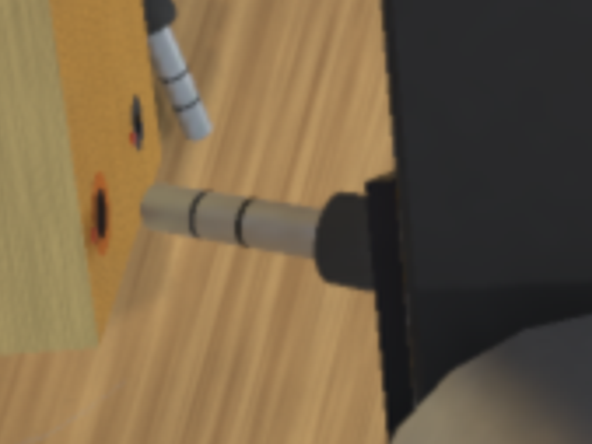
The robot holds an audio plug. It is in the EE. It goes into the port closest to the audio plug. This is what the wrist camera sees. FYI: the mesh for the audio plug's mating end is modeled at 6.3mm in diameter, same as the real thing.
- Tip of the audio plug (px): [150, 205]
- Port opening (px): [101, 213]
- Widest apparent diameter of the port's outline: 52 px
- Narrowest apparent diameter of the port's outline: 11 px
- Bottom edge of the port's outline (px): [102, 239]
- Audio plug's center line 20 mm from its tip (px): [271, 226]
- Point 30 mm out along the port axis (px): [318, 196]
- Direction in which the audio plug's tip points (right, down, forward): [-0.85, -0.01, 0.53]
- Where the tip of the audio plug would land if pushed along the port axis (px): [101, 209]
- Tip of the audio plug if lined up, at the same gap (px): [150, 209]
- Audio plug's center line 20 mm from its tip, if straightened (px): [295, 194]

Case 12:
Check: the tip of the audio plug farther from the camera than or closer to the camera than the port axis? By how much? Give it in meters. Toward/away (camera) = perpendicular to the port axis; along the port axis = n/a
0.0004 m farther

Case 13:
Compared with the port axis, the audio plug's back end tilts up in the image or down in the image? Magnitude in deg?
11° down

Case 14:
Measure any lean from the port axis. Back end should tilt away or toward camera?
away

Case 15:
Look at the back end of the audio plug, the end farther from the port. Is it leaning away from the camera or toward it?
Toward it
